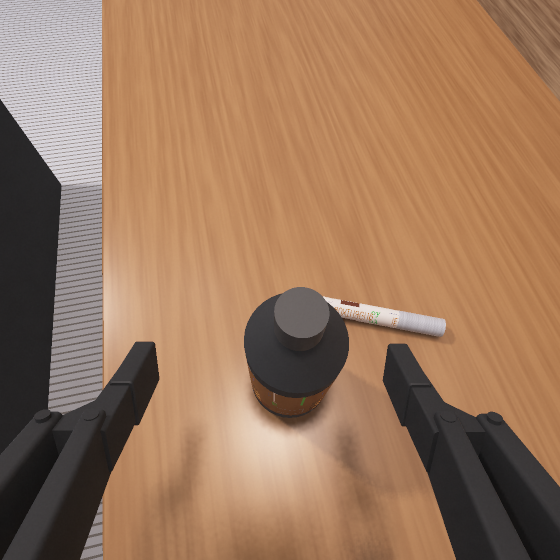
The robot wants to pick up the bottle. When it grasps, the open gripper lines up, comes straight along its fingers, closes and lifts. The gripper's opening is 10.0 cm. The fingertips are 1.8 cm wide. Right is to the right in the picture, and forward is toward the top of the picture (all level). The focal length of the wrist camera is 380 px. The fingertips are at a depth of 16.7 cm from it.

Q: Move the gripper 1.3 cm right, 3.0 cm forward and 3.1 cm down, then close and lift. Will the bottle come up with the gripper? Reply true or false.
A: true

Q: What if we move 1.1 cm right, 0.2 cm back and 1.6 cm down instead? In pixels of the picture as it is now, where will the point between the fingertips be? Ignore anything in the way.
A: [294, 374]

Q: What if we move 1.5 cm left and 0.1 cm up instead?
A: [236, 361]

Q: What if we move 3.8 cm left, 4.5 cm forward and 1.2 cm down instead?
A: [198, 282]

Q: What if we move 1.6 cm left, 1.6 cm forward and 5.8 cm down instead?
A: [245, 362]
